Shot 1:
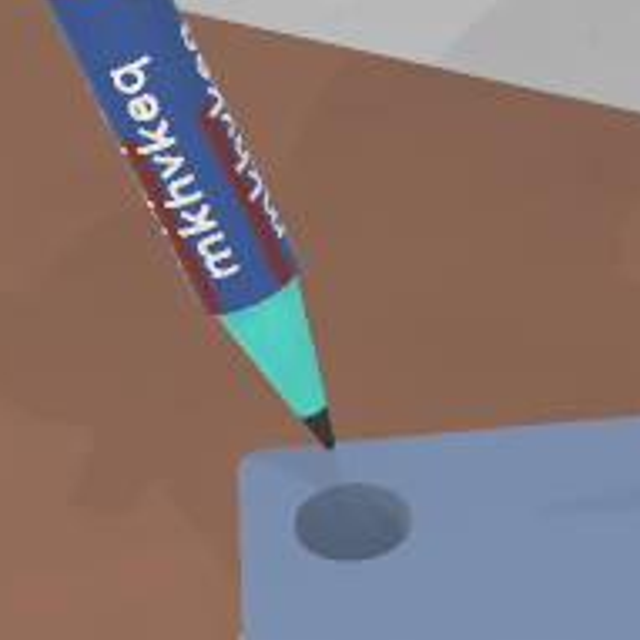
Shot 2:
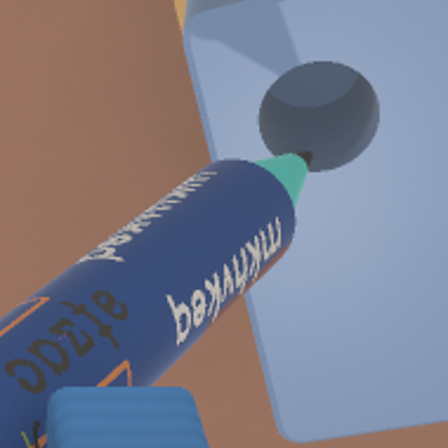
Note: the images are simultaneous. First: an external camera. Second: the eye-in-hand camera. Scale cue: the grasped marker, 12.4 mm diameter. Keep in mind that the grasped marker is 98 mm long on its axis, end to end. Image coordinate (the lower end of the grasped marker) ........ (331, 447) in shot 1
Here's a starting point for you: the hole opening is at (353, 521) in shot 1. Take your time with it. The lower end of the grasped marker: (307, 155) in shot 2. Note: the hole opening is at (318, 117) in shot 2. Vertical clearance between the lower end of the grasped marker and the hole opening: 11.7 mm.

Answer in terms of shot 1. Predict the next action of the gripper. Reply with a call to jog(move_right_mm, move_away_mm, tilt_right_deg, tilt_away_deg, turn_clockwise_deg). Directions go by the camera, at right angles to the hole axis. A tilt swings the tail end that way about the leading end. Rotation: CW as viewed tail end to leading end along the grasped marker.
jog(1.8, -0.1, 18, -10, 0)
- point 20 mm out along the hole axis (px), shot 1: (341, 391)
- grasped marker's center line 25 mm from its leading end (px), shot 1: (243, 270)
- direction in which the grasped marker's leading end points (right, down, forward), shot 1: [0.42, 0.79, 0.44]
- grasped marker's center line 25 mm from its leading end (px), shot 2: (230, 222)
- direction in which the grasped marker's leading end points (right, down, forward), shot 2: [0.54, -0.37, 0.76]
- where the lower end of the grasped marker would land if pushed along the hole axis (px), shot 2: (303, 119)
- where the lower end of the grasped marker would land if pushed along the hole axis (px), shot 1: (338, 522)
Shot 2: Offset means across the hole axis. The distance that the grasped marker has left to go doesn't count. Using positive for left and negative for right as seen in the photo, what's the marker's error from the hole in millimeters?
+1.8 mm
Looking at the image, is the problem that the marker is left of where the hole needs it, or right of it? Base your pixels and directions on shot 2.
It's left of it.
